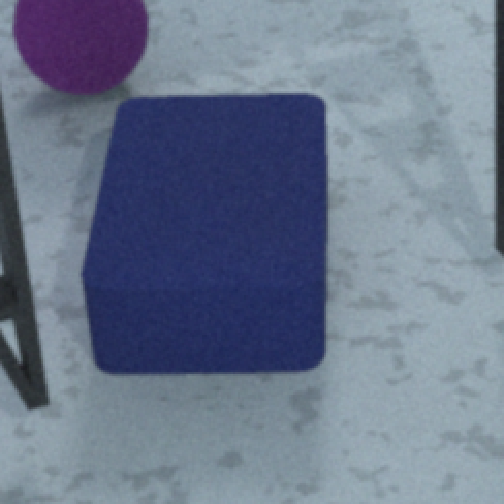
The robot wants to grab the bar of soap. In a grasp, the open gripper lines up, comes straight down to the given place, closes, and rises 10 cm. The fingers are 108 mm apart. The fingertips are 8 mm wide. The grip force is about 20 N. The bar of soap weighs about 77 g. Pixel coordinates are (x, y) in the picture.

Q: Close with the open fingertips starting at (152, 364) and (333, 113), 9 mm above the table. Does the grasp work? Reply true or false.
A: true
